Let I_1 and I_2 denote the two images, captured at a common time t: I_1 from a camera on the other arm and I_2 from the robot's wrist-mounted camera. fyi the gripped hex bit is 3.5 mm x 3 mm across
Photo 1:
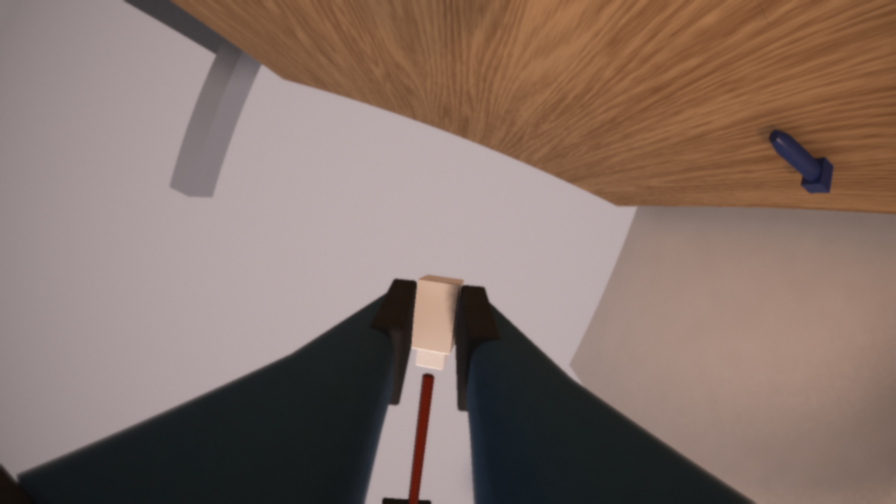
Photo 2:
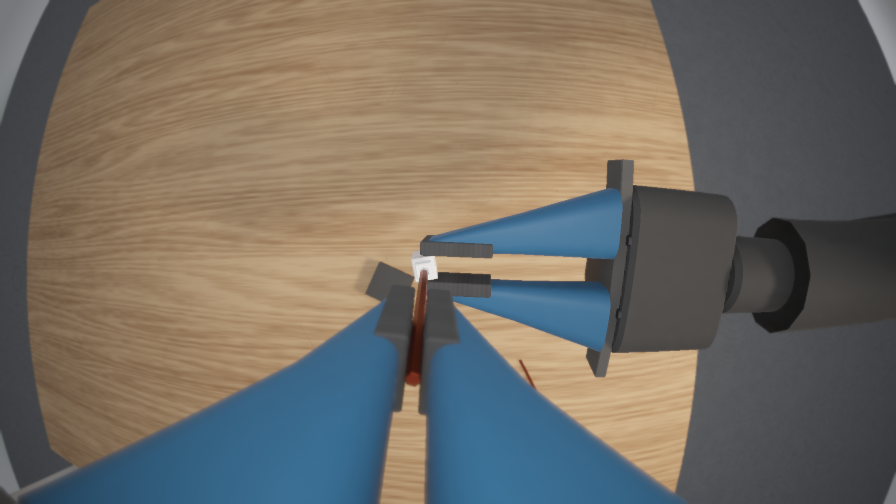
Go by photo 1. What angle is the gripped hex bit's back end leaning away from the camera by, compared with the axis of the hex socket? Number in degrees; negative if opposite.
0
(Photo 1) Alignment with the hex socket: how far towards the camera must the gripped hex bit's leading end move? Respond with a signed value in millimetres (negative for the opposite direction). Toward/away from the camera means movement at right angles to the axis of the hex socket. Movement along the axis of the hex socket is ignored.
-0.1
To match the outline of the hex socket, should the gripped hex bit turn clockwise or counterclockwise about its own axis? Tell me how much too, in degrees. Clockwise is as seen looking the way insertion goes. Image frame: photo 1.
Unclear from this view: probably between 4 degrees clockwise and 25 degrees counterclockwise. I'd look again from closer, or from another side.
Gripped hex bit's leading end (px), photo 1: x=428, y=375
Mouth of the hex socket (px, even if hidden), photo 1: x=431, y=363
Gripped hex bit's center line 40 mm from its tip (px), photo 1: x=415, y=483
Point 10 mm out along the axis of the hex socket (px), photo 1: x=427, y=395
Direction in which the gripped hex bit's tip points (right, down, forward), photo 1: [0.13, -0.99, -0.06]
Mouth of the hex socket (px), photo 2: x=424, y=272
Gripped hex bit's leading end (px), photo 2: x=424, y=273
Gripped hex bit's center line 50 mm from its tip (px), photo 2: x=419, y=316
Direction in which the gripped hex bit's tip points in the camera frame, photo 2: [-0.04, -0.19, 0.98]
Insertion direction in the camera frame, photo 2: [-0.04, -0.19, 0.98]
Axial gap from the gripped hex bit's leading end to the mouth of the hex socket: 3.5 mm
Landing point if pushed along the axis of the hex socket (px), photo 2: x=424, y=271
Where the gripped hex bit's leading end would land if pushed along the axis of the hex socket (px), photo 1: x=429, y=363
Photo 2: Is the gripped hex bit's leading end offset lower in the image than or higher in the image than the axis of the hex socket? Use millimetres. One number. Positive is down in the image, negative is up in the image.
-0.5
